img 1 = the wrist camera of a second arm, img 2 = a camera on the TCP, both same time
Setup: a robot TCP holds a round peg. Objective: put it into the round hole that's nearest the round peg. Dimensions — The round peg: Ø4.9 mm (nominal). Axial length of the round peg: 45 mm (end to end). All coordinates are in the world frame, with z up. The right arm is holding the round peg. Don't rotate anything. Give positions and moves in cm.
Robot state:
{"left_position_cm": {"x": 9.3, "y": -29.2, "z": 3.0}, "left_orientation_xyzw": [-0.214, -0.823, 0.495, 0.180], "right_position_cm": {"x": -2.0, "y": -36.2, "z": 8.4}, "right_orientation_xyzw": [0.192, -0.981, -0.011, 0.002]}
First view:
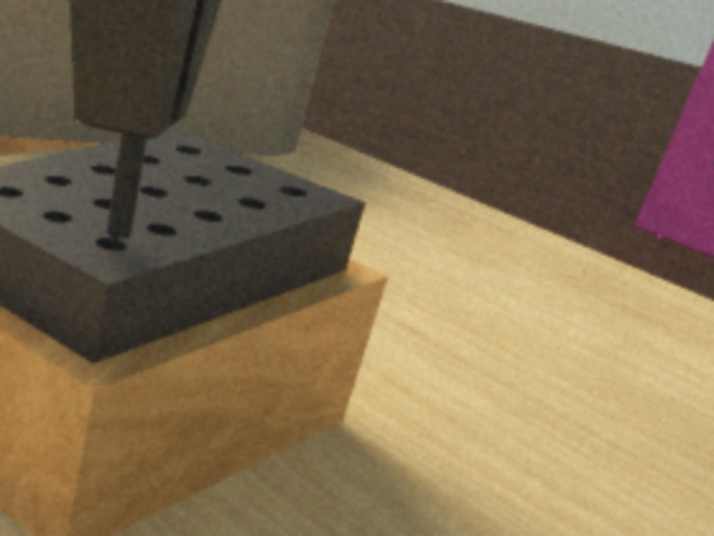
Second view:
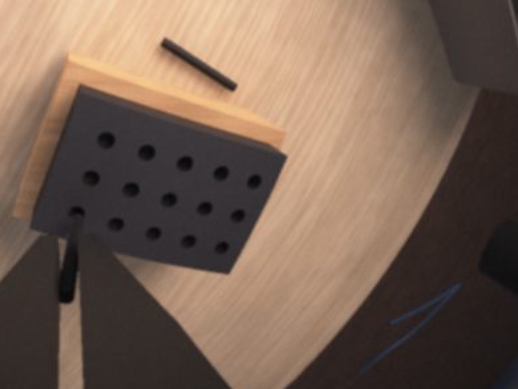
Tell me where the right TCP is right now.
{"x": -2.0, "y": -36.2, "z": 8.4}
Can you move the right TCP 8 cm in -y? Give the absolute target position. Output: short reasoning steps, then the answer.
Now at {"x": -2.0, "y": -36.2, "z": 8.4}
Move by {"x": 0.0, "y": -8.0, "z": 0.0}
x: -2.0 + 0.0 = -2.0
y: -36.2 - 8.0 = -44.2
z: 8.4 + 0.0 = 8.4
Answer: {"x": -2.0, "y": -44.2, "z": 8.4}
